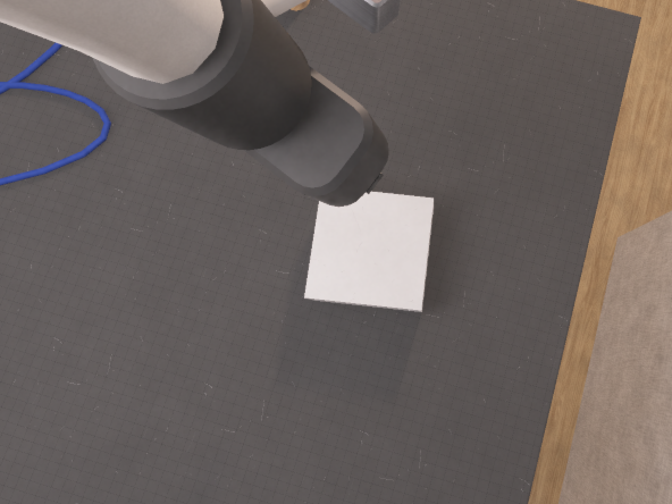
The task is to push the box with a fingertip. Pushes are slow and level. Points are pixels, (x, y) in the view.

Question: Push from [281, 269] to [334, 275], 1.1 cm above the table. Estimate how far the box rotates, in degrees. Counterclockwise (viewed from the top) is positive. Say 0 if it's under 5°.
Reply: 19
